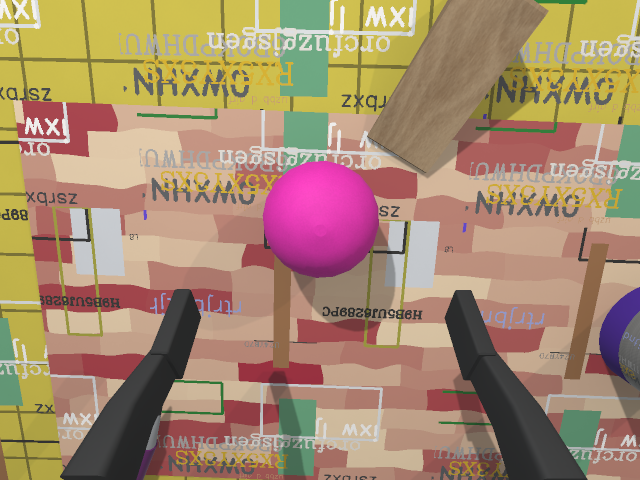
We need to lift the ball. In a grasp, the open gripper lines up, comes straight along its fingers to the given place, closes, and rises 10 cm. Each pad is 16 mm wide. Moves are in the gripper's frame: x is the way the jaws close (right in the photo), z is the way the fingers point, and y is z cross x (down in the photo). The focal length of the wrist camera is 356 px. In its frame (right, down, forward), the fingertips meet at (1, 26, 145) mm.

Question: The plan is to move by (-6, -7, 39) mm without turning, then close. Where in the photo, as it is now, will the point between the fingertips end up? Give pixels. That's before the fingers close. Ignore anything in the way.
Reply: (309, 228)

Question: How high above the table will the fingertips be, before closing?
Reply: 35 mm

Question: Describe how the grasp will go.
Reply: It's held firmly, and lifts cleanly.

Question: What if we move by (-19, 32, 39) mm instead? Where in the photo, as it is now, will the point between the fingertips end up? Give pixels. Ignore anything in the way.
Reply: (287, 282)

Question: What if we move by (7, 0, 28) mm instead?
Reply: (337, 254)

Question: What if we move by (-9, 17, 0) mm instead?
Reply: (301, 327)

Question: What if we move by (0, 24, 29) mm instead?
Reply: (322, 288)

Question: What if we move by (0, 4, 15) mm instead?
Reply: (322, 282)

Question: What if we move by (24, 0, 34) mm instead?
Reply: (372, 246)

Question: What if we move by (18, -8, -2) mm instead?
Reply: (368, 295)

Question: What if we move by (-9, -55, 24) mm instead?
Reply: (297, 154)
